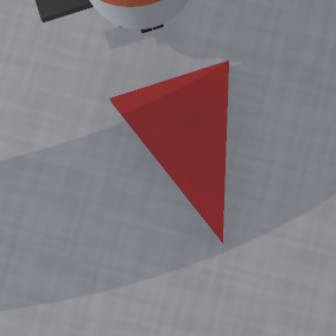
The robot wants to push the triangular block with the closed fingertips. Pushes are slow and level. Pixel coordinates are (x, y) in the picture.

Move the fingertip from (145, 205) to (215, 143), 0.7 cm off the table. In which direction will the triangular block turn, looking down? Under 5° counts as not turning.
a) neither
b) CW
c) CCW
c
